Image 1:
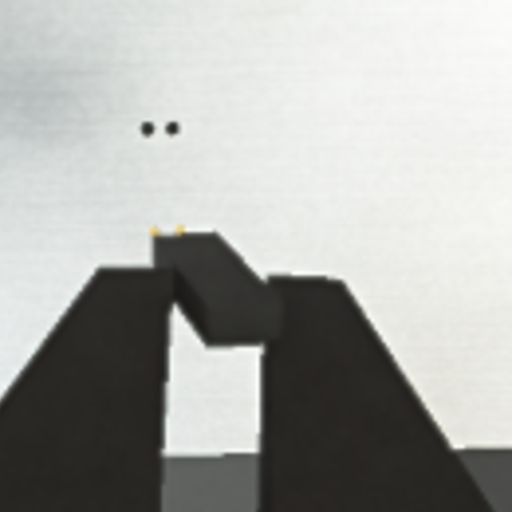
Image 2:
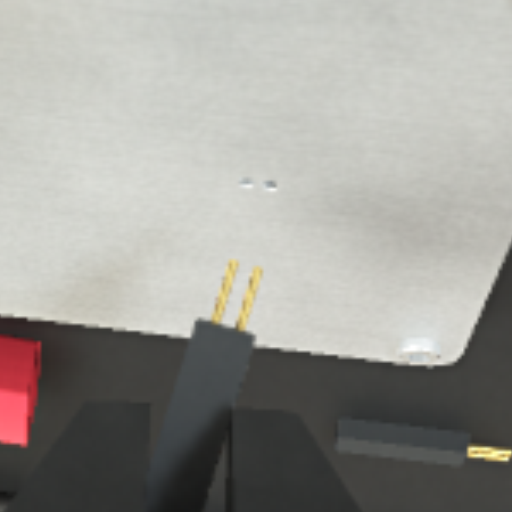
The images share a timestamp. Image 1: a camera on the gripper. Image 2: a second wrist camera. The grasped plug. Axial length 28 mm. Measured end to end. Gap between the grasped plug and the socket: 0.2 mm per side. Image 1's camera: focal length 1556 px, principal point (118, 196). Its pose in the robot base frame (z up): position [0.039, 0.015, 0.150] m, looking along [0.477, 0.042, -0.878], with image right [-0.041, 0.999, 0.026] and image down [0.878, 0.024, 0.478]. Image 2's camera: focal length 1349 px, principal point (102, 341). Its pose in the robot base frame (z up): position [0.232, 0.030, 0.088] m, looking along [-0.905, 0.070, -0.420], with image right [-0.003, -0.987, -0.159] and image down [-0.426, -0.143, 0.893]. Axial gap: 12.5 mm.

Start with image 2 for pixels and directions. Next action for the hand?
Tilt the grasped plug's back end 9.4° right and 14.2° towards the camera, pivoting on its leading end. Shift the grasped plug 5 mm away from the camera. Then guide it straight in.
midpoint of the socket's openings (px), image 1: (160, 129)
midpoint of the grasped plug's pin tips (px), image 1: (166, 230)
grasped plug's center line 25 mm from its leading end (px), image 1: (235, 313)
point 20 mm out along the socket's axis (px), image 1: (171, 227)
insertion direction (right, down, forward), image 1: [-0.03, -0.48, 0.88]
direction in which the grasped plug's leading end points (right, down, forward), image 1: [-0.19, -0.24, 0.95]
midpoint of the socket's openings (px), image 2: (257, 184)
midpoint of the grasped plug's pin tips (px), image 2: (246, 264)
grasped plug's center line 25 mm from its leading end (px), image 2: (172, 502)
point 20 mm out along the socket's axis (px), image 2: (236, 351)
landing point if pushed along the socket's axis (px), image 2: (260, 160)
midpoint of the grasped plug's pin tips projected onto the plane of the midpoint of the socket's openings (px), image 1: (160, 169)
